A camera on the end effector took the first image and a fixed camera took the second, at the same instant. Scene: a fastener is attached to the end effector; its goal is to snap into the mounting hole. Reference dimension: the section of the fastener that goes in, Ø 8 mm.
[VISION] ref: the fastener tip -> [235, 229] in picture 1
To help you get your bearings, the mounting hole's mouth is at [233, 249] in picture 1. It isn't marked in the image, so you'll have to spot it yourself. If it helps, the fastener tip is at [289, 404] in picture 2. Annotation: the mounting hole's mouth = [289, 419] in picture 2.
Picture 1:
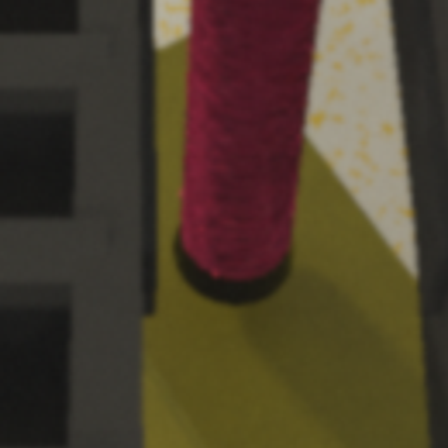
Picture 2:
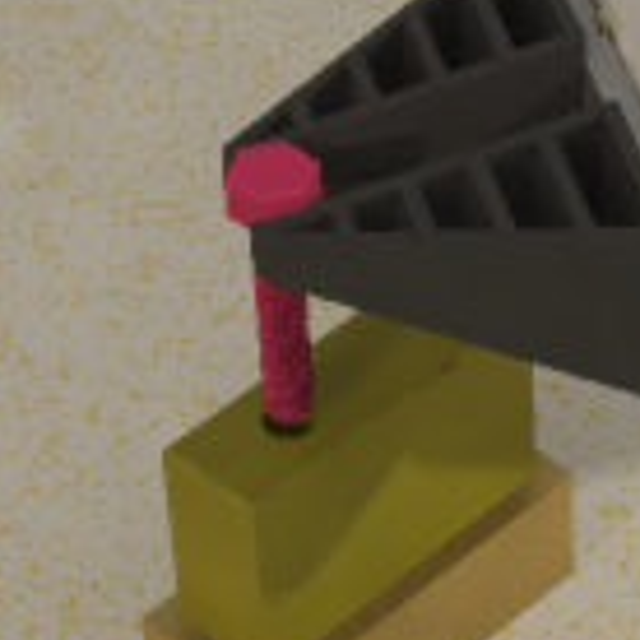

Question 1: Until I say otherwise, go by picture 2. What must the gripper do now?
It's lined up and straight, so guide it straight in.
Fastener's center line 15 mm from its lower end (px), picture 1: [246, 113]
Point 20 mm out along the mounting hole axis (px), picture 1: [248, 95]
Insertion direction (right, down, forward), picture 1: [0.00, 0.68, 0.73]
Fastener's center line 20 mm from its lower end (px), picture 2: [281, 307]
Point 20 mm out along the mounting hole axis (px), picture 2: [281, 323]
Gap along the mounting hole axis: 3.2 mm
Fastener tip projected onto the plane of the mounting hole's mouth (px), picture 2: [290, 419]
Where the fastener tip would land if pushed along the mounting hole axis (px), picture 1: [233, 251]
